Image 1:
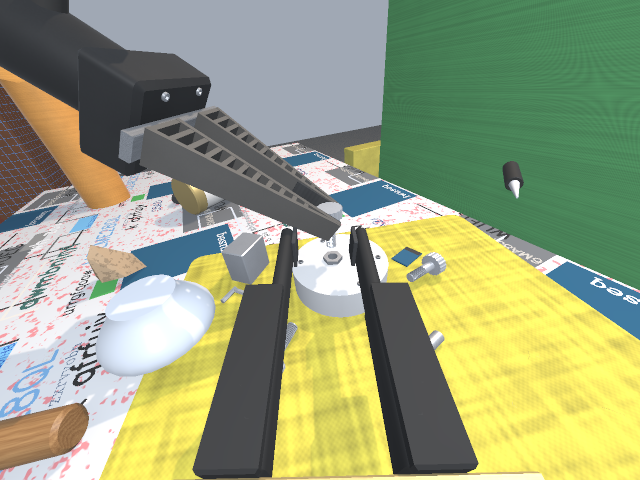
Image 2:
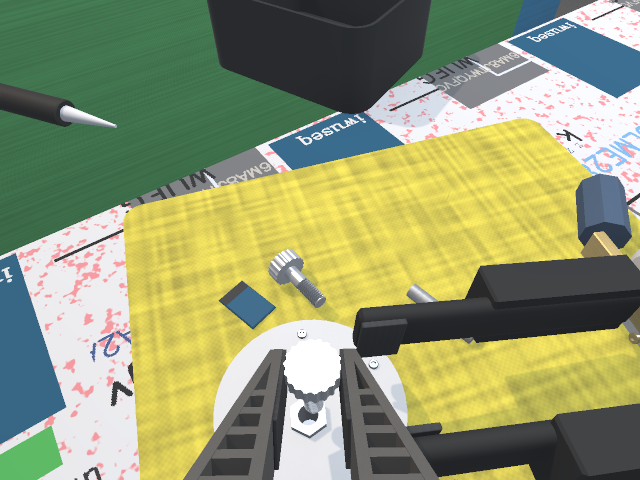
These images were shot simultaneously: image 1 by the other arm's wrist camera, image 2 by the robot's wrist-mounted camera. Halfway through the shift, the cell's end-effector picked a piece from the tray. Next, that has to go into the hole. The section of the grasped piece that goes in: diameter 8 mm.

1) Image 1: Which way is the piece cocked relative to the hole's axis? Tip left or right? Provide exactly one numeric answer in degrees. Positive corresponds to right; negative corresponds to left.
0
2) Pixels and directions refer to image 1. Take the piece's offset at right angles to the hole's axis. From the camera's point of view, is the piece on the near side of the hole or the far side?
The near side.
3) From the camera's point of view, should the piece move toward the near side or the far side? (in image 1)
Toward the far side.
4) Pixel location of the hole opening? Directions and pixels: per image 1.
(332, 256)
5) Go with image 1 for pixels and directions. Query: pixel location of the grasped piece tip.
(331, 245)
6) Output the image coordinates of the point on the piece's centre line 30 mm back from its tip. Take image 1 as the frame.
(329, 212)
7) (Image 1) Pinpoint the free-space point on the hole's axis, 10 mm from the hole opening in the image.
(332, 246)
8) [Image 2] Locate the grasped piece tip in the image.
(313, 403)
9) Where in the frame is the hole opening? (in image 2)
(308, 414)
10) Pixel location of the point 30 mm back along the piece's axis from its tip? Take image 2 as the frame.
(312, 370)
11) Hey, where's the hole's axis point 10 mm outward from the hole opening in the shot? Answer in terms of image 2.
(307, 406)
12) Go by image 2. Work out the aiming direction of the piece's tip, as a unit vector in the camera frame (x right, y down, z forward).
[0.00, 0.64, 0.77]
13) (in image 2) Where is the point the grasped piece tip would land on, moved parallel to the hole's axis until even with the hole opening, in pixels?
(314, 415)
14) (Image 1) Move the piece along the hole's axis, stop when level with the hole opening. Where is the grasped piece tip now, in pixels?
(332, 258)
